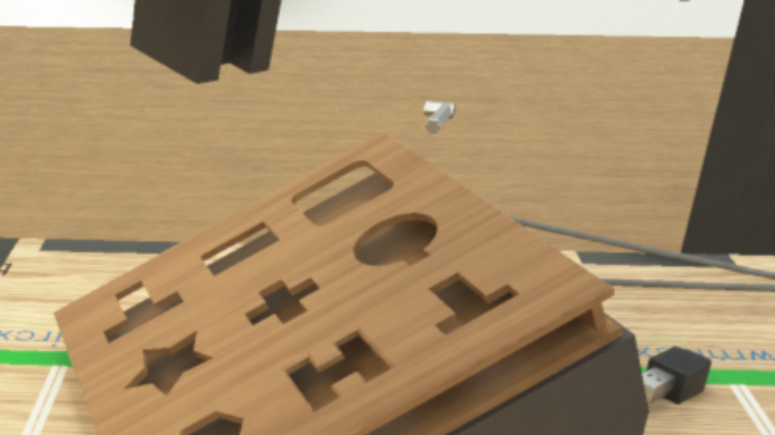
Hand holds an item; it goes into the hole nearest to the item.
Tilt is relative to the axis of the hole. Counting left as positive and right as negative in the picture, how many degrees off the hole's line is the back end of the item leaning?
-31.5°
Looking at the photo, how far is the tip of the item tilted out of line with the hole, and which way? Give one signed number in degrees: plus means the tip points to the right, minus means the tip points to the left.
-31.5°
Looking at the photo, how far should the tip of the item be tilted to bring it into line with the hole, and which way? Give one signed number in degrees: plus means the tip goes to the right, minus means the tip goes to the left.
31.5°
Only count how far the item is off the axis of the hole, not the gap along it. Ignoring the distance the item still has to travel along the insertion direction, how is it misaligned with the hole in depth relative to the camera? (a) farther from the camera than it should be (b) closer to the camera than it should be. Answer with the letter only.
a
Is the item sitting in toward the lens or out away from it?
out
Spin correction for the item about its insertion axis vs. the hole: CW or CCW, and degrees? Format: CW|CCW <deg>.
CW 25.5
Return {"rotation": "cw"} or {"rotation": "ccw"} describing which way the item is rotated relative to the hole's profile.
{"rotation": "ccw"}
